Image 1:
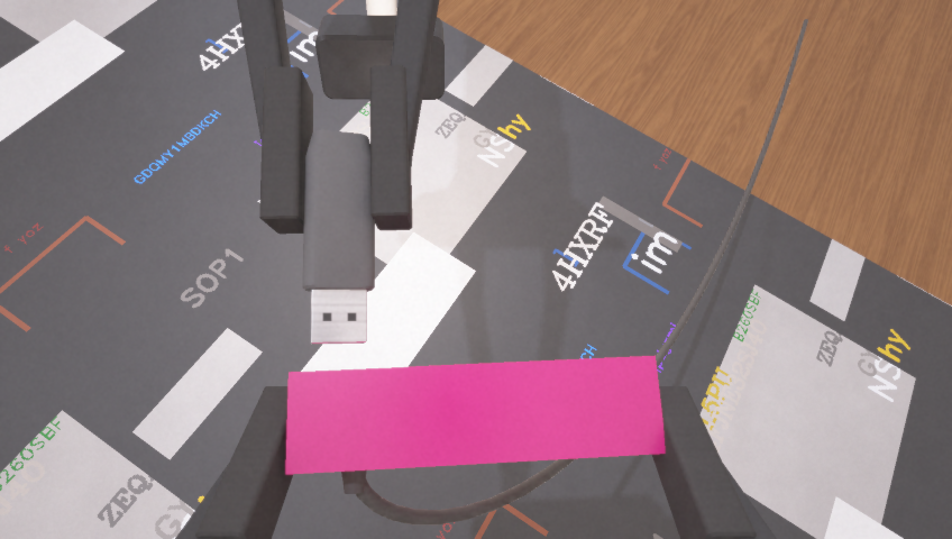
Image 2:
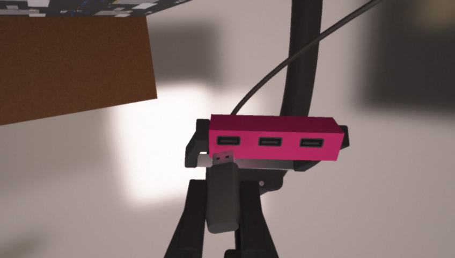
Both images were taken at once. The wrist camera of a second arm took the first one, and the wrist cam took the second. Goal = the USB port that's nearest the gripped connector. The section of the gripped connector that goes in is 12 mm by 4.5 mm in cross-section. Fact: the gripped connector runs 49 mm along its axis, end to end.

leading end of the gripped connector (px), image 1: (338, 343)
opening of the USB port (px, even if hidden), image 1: (354, 372)
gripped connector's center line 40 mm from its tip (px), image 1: (340, 172)
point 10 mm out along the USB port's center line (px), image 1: (354, 328)
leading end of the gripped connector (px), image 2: (223, 154)
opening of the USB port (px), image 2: (228, 140)
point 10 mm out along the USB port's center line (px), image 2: (228, 150)
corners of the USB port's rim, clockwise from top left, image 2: (217, 136), (239, 137), (239, 144), (217, 143)
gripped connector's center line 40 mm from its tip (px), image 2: (223, 210)
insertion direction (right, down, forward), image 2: [0.01, -0.50, 0.86]
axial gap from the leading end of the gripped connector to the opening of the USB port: 6.1 mm
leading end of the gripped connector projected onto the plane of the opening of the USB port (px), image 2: (223, 148)
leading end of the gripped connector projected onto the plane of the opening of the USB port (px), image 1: (338, 371)
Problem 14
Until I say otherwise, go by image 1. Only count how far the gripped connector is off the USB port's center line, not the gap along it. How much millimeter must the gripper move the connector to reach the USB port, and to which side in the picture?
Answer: 3.5 mm to the right
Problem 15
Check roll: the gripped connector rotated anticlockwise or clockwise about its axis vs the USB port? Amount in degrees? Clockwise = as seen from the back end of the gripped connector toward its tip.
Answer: anticlockwise, 15°
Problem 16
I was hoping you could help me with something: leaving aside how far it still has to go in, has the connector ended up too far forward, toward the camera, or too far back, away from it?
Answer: forward
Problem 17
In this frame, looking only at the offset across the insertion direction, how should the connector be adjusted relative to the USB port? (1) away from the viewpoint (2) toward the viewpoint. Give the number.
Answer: 1
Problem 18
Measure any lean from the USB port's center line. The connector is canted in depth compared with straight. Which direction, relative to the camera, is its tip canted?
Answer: Away from the camera
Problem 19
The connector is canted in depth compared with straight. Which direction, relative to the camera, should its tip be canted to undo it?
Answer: Toward the camera
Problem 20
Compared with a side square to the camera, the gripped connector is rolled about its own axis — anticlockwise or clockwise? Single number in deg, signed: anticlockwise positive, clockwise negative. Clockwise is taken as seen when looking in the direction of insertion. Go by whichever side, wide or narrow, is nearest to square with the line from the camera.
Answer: 4
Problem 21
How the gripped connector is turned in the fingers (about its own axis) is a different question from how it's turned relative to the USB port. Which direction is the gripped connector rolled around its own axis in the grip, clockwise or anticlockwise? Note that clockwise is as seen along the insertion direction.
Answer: anticlockwise
